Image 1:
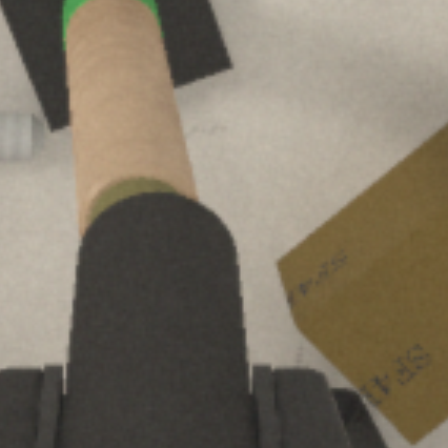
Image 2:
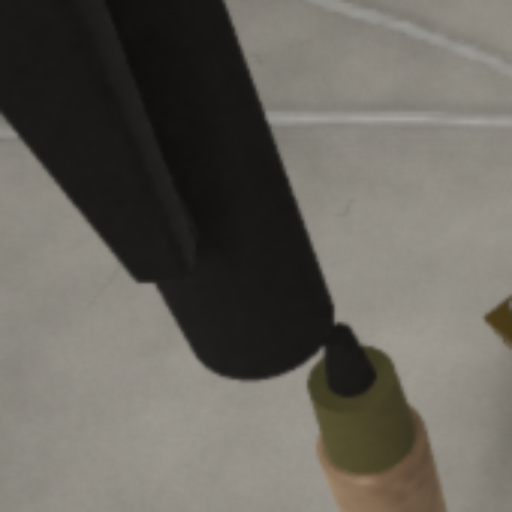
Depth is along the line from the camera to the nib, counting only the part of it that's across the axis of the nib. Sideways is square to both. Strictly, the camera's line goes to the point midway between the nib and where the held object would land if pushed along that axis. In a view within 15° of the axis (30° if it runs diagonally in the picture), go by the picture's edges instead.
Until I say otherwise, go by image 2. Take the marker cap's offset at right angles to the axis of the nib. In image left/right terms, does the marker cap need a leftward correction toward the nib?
No
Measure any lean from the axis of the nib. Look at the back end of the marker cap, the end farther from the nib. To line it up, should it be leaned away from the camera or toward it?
Away
